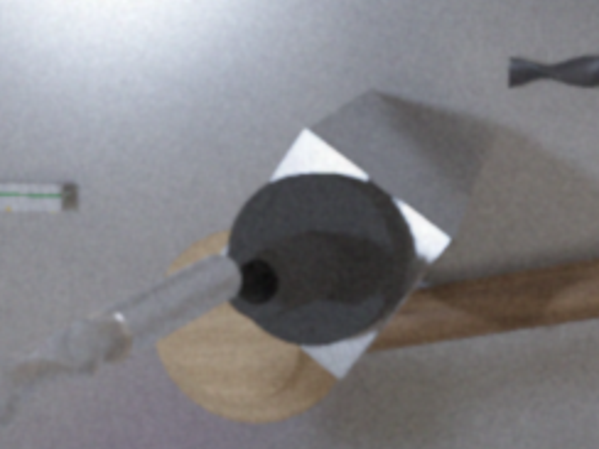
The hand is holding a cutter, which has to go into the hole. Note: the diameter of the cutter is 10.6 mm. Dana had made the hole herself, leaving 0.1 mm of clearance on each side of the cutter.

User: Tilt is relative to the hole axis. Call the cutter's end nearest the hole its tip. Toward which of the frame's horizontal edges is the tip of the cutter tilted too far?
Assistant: Toward the top edge
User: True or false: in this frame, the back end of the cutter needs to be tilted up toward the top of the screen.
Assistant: True
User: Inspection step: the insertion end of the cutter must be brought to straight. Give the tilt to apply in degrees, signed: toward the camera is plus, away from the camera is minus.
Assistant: -2°
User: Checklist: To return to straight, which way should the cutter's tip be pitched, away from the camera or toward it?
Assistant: The tip should be pitched 2° away from the camera.
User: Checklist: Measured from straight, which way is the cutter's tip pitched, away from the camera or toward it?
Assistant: The tip is pitched 2° toward the camera.
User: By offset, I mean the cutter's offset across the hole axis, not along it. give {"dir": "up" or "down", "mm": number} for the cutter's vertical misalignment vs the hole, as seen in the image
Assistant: {"dir": "up", "mm": 3.4}
